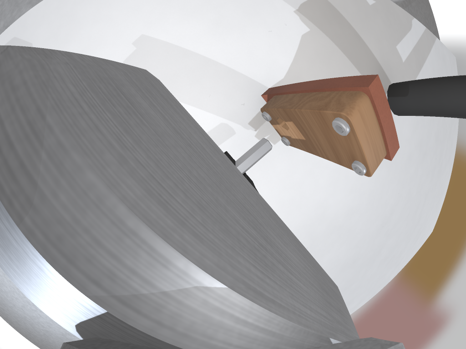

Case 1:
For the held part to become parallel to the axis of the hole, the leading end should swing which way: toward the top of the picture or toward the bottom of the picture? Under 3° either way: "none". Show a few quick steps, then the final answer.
Leading end at (268, 143)
20 mm back along its center line: (244, 163)
If it were straight, that would be at (245, 165)
The difference has a component of 2.3 px toward the top of the picture
At about 1.62 px/mm, that's 2.3 / 1.62 = 1.4 mm
Its rear end leans asin(1.4 / 20) = 4° that way, so its leading end points toward the bottom of the picture
=> Up
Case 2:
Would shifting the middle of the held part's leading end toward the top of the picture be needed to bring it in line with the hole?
Yes
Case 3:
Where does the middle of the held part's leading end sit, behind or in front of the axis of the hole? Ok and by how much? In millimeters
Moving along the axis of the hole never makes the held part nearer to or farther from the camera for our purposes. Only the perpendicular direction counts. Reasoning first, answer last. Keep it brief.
Leading end at (268, 143), hole at (282, 124)
Gap along the axis ≈ 10.6 mm
Pushed straight in, it lands at (279, 131)
Its miss has a component of 8.0 px away from the viewer
Scale that way ≈ 0.51 px/mm
Offset = 8.0 / 0.51 = 15.7 mm
=> Behind, 15.7 mm
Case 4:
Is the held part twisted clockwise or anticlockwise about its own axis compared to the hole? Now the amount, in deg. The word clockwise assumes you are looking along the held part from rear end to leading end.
Unclear from this view: somewhere between 7° clockwise and 24° anticlockwise. I'd look again from closer, or from another side.
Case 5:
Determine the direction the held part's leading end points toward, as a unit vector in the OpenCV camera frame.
[0.76, -0.65, 0.07]
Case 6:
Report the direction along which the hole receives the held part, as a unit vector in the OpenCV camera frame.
[0.71, -0.70, -0.03]
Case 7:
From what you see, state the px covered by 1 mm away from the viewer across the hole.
0.6
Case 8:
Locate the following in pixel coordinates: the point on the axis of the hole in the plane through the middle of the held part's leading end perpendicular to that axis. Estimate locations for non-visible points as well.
(270, 136)
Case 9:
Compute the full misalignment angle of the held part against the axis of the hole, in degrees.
7°
